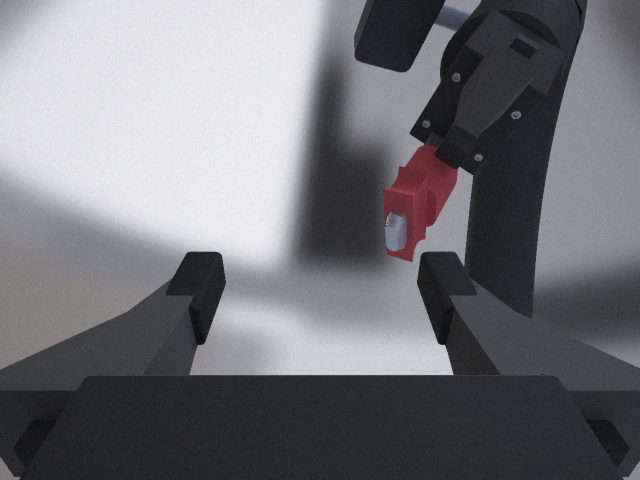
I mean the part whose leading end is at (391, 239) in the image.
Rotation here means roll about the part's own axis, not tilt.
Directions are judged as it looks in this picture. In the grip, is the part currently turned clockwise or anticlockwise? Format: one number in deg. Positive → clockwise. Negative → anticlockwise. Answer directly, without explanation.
-28

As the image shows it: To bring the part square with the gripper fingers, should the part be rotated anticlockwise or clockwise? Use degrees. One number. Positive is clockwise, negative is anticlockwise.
+28

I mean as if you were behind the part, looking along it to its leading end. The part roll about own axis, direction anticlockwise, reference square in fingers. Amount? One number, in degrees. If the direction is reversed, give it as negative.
-28
